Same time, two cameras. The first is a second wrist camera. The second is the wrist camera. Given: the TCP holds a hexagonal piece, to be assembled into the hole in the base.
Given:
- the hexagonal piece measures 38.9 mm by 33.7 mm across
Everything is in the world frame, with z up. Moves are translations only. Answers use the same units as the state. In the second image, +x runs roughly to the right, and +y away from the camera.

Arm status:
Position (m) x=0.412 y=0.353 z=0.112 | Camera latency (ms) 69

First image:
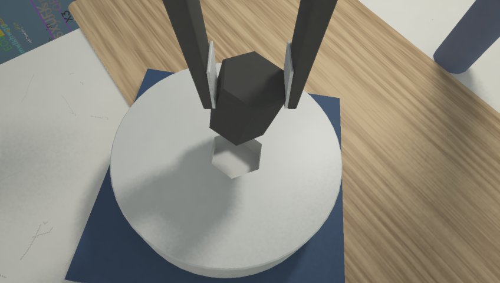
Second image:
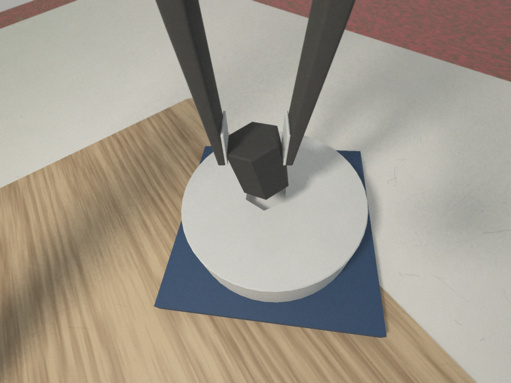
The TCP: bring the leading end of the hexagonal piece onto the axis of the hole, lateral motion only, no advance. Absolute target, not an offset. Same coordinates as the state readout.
x=0.411 y=0.362 z=0.112
